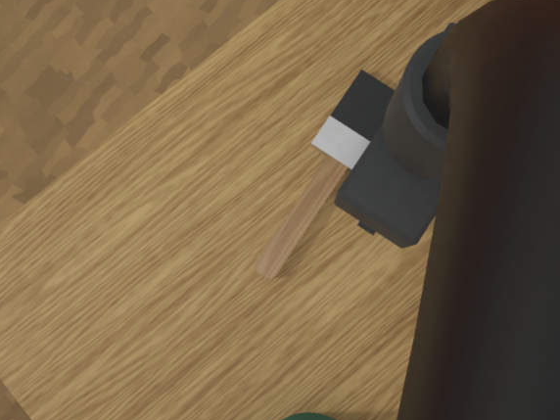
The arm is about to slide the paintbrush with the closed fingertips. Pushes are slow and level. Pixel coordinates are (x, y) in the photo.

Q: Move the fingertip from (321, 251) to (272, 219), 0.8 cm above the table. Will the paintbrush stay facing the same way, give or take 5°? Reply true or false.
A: false
